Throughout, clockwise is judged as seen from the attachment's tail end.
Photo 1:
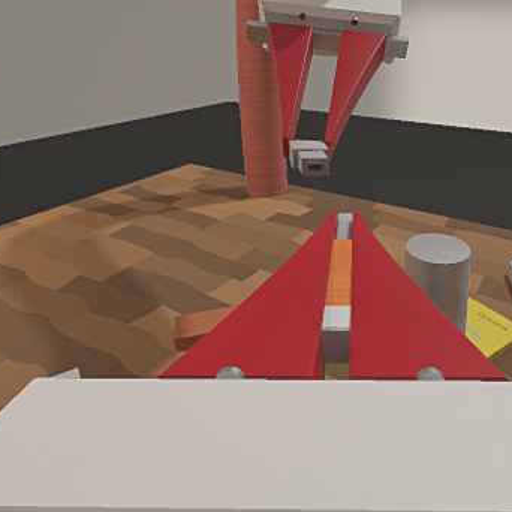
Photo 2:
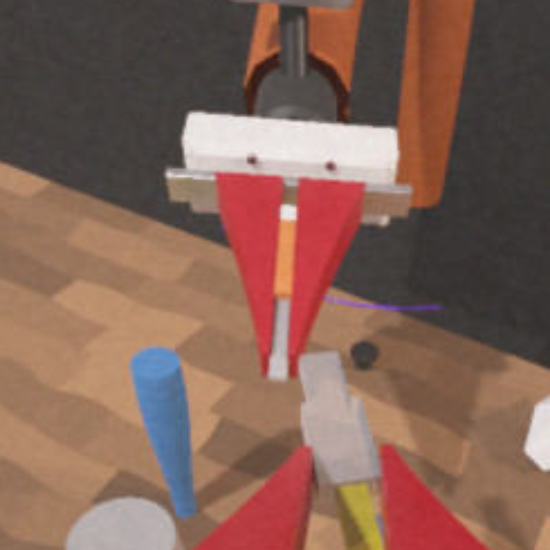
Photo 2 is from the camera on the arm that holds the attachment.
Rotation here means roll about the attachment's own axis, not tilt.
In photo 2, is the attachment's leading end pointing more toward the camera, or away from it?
Away

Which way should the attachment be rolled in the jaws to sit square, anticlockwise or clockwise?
Anticlockwise
